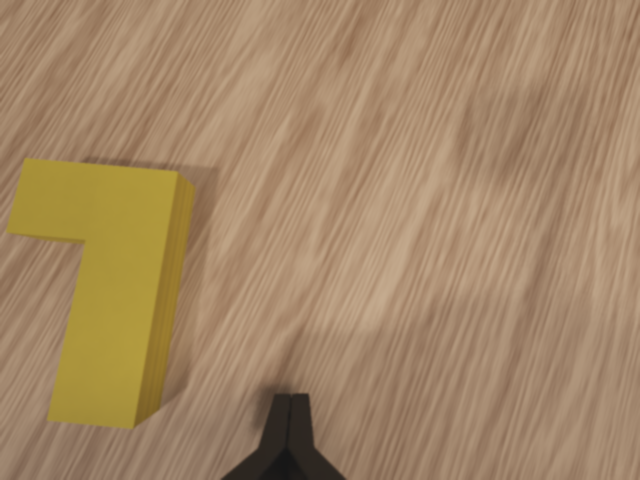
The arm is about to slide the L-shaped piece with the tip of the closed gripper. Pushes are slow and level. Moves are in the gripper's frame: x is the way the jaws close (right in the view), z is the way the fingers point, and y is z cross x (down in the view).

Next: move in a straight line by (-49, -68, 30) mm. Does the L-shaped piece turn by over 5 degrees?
Yes

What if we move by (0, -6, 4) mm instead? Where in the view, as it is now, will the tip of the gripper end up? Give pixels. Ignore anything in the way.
(292, 392)

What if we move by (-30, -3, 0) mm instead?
(208, 409)
